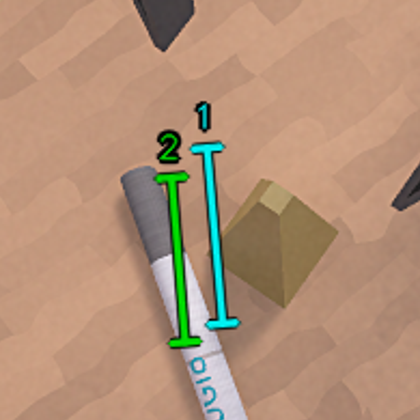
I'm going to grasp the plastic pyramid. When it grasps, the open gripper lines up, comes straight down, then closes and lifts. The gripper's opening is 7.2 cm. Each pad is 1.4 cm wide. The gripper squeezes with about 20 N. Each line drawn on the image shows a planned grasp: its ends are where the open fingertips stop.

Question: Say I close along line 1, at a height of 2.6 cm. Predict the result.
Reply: A finger catches its edge, and pushes it aside.
